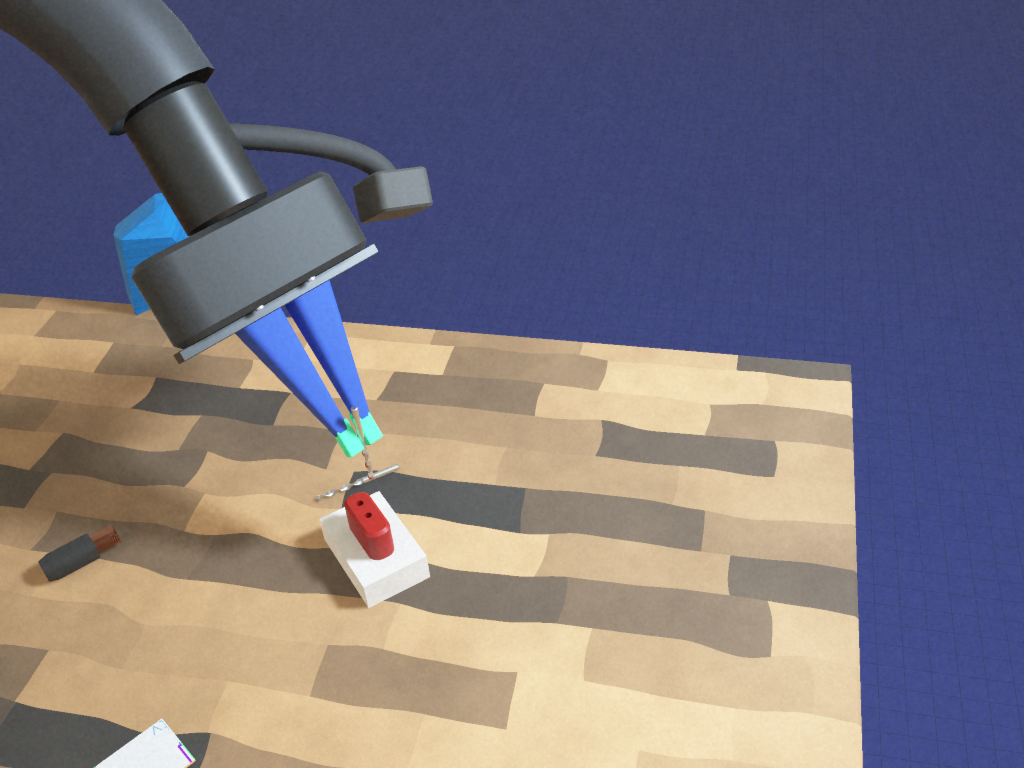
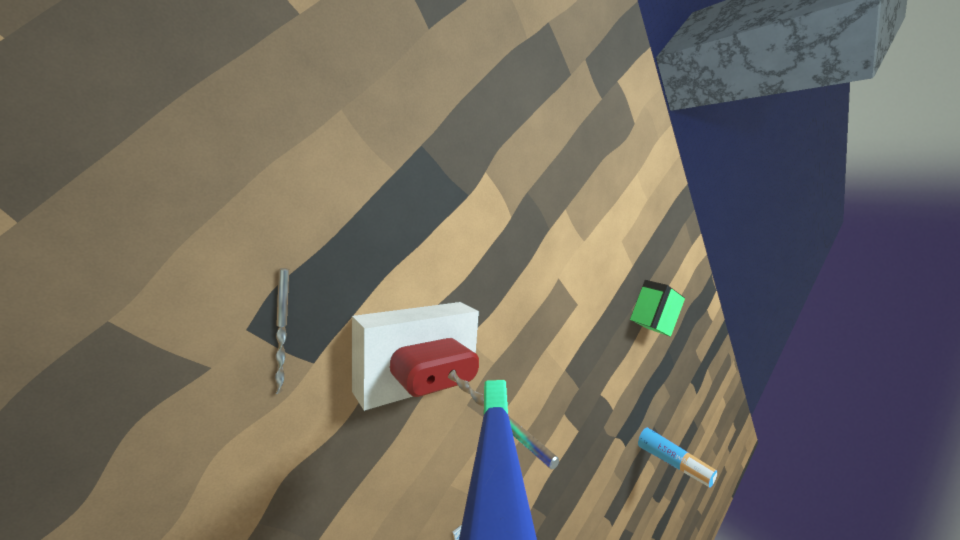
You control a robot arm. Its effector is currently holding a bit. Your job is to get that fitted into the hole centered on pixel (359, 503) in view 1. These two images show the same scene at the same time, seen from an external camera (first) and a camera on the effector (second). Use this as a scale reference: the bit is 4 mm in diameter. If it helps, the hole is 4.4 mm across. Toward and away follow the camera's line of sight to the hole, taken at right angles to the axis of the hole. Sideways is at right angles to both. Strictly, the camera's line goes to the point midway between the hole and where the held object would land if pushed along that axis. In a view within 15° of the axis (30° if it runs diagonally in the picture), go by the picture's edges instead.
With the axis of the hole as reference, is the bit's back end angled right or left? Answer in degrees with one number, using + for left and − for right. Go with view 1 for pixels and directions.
1
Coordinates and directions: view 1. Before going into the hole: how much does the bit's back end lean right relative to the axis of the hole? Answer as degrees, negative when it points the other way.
-1
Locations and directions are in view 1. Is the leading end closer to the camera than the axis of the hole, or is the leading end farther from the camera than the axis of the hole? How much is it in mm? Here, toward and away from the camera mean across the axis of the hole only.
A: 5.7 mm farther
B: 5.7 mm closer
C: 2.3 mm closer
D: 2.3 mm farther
D
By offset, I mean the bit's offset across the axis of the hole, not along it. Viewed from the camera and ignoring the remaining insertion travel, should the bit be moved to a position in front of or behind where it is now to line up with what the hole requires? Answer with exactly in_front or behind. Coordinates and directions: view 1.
in_front
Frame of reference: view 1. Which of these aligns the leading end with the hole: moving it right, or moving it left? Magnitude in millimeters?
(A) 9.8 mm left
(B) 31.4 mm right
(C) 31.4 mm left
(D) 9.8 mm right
A
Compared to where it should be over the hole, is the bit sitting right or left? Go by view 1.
right
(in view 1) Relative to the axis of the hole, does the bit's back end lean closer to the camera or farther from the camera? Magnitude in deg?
closer, 1°
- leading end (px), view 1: (371, 478)
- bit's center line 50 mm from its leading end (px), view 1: (356, 417)
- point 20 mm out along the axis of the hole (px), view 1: (354, 479)
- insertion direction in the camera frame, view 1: [0.07, 0.75, 0.65]
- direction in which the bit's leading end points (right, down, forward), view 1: [0.09, 0.74, 0.67]
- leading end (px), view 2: (451, 374)
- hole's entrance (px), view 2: (430, 379)
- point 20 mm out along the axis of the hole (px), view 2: (453, 401)
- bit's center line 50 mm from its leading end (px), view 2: (536, 447)
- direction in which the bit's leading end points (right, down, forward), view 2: [-0.59, -0.22, 0.78]
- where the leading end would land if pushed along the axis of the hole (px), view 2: (433, 359)
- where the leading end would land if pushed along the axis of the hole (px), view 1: (375, 496)
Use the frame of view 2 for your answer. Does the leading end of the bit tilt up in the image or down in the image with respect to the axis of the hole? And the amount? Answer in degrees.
up, 1°
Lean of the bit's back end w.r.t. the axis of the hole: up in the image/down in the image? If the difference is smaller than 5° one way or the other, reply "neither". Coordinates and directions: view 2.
neither
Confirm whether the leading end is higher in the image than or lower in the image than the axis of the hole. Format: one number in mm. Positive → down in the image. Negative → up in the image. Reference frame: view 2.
-7.4
